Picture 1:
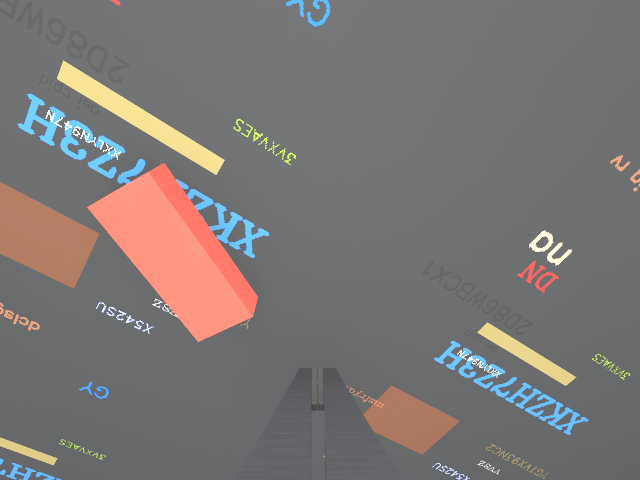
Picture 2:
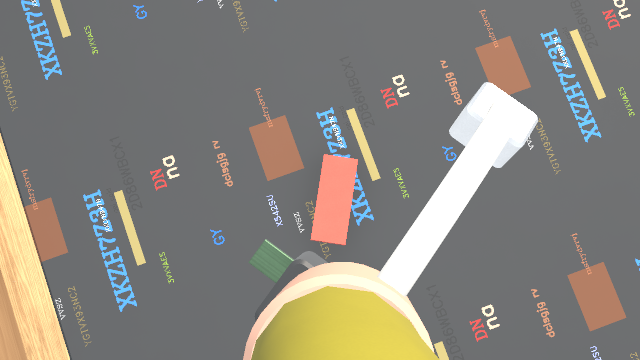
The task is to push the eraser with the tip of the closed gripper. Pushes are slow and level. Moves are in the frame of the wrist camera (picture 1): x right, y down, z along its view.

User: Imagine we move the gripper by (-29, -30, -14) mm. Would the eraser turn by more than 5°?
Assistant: No.

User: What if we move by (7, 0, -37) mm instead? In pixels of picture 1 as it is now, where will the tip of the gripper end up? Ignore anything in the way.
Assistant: (340, 417)

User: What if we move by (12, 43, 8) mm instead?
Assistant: (348, 471)
